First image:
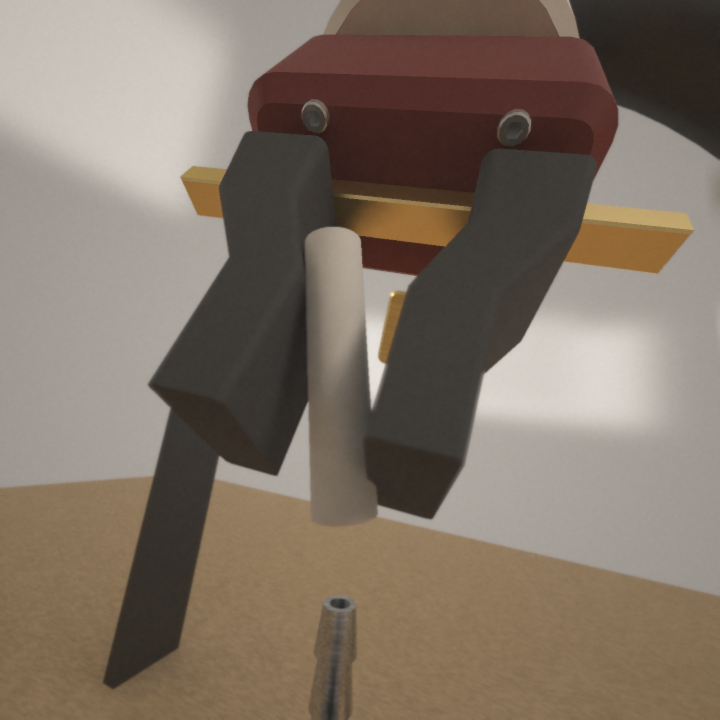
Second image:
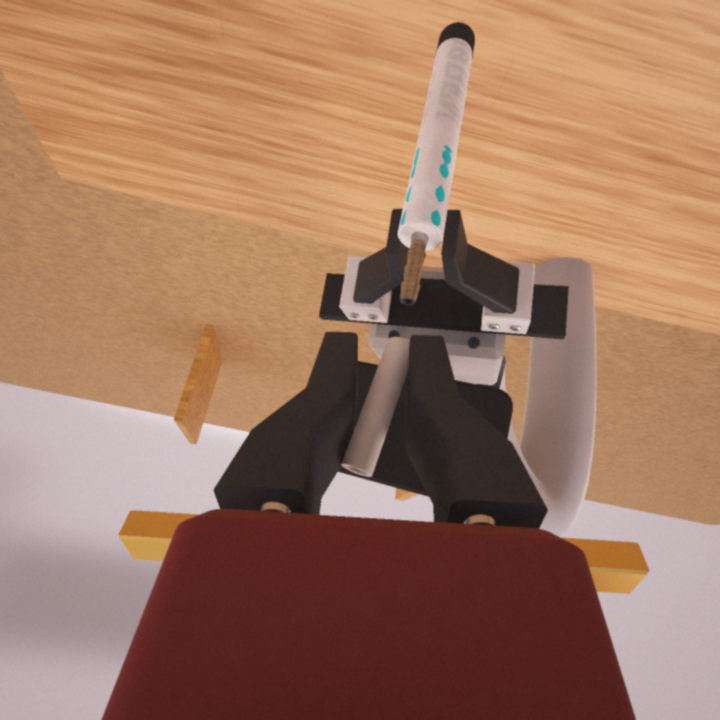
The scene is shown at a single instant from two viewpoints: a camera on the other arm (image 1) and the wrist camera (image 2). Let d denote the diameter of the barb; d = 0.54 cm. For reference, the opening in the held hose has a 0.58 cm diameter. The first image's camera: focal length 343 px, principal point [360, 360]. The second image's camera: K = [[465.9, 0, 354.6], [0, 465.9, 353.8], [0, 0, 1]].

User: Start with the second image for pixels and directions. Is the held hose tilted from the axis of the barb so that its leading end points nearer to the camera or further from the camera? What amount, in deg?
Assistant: nearer, 0.4 degrees

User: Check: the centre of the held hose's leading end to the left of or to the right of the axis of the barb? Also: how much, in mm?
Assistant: right, 1 mm

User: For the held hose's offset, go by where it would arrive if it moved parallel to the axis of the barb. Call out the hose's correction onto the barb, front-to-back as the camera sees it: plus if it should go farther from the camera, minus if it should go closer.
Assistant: -5 mm

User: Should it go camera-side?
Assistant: Yes.

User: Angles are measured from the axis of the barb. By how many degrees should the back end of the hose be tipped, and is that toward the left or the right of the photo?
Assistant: 8.3°, toward the right.
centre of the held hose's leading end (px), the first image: [344, 518]
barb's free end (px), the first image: [339, 603]
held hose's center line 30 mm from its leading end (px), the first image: [334, 285]
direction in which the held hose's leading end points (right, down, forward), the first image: [0.06, 0.97, -0.22]
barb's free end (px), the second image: [407, 301]
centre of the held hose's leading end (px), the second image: [401, 344]
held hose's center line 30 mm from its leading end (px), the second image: [365, 445]
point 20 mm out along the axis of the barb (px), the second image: [395, 366]
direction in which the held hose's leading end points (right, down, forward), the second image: [0.34, -0.86, 0.39]
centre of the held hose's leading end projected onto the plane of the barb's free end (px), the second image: [408, 310]
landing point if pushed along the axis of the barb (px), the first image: [335, 623]

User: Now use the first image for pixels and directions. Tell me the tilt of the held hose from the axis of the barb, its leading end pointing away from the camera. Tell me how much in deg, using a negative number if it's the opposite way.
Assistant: -1.2
